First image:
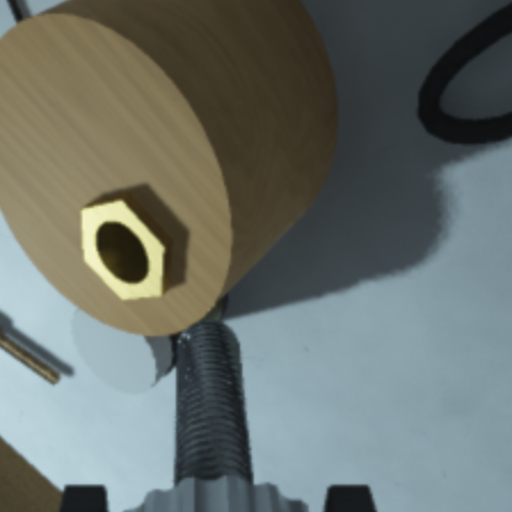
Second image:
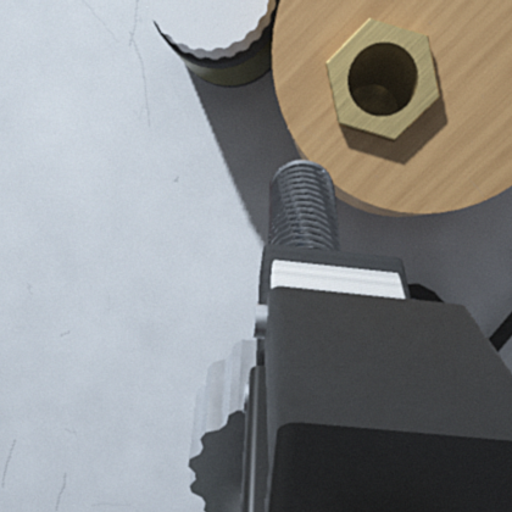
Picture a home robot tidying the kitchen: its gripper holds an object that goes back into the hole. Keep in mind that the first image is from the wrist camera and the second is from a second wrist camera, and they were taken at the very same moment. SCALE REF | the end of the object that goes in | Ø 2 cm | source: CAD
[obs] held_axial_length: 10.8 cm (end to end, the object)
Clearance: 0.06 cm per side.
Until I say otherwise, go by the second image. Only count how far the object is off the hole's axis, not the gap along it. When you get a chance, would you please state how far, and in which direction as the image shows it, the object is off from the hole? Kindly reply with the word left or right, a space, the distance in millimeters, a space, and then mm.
left 23.8 mm
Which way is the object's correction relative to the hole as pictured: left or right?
Right
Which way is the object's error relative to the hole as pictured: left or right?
Left
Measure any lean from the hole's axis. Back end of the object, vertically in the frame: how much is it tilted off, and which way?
33°, down
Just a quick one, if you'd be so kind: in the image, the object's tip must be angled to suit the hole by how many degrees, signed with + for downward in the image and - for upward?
+33°
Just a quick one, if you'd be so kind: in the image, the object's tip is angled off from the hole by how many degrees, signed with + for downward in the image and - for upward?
-33°
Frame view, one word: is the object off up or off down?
down
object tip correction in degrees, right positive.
3
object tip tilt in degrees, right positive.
-3
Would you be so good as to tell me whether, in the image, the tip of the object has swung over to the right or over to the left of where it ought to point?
It has swung 3° over to the left.
